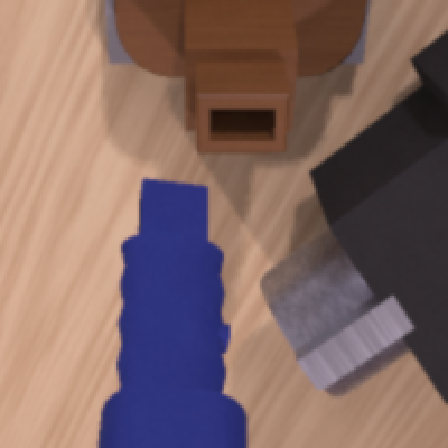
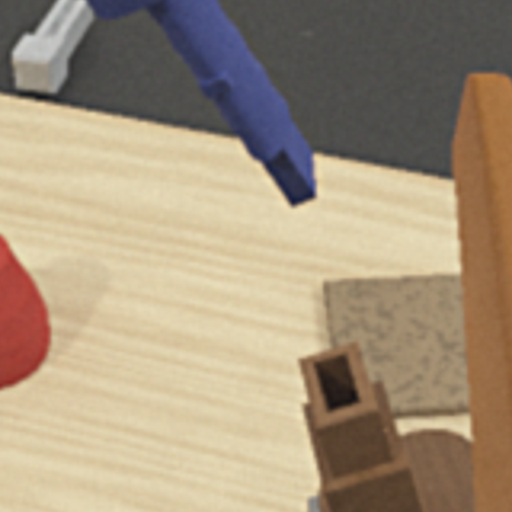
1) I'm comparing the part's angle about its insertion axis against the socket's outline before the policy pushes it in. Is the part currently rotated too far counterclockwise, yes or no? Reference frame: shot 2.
No.

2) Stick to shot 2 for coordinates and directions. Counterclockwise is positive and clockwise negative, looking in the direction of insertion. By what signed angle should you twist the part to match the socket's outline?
+8.5°

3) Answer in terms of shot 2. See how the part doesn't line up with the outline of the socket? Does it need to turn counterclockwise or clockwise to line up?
counterclockwise

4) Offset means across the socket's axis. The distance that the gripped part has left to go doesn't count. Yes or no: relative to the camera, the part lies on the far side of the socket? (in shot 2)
Yes

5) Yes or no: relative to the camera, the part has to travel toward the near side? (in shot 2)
Yes

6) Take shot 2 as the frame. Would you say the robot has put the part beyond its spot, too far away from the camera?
Yes

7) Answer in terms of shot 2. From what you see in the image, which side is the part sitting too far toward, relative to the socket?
The right

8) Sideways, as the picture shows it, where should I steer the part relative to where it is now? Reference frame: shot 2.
Further left

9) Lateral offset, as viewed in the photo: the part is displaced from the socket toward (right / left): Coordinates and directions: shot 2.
Right

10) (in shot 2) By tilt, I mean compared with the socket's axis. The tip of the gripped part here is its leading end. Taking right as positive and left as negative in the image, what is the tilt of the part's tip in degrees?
13.2°

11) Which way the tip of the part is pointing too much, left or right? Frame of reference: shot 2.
It points too much to the right.

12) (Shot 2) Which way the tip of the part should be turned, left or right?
It should be turned to the left.
